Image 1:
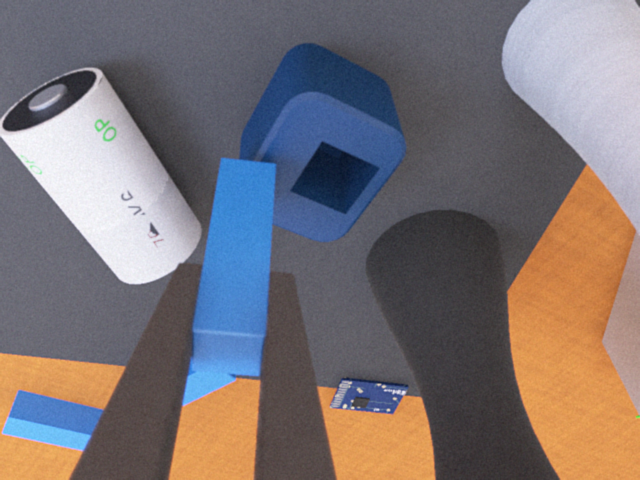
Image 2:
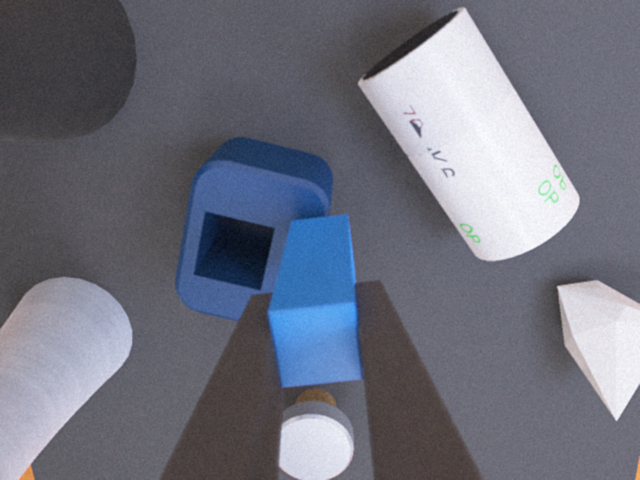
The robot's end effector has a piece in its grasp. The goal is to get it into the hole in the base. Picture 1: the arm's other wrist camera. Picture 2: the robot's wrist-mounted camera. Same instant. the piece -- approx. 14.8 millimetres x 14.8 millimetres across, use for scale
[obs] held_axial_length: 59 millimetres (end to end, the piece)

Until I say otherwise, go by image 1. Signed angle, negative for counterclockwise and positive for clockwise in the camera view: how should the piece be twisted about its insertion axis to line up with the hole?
21°
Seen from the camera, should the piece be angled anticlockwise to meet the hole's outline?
No
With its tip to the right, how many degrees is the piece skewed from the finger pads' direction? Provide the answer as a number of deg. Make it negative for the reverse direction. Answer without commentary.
0
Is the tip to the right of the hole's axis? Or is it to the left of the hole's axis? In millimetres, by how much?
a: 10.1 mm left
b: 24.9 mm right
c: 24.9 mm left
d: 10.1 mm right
c
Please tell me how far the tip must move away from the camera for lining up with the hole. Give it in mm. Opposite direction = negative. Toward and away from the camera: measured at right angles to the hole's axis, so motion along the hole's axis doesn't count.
+2.6
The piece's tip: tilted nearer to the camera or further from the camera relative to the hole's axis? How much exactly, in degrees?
3 degrees nearer
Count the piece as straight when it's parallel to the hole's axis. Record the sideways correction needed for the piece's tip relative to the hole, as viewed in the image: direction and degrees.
Left, 2°
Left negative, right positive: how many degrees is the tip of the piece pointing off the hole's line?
2°
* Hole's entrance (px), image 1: (334, 179)
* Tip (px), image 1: (246, 181)
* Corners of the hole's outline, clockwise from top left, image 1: (322, 140), (380, 167), (345, 214), (289, 191)
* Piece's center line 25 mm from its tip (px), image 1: (239, 243)
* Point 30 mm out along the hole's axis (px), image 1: (342, 248)
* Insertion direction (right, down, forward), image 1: [-0.05, -0.66, 0.75]
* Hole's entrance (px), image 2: (233, 251)
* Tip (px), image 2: (323, 243)
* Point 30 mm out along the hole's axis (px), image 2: (210, 301)
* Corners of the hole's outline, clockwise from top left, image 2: (204, 211), (275, 228), (260, 290), (193, 274)
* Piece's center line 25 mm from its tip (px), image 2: (321, 277)
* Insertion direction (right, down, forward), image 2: [0.04, -0.35, 0.93]
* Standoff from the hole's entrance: 3.5 mm
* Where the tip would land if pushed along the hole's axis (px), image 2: (323, 239)
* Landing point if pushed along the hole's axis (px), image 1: (247, 173)
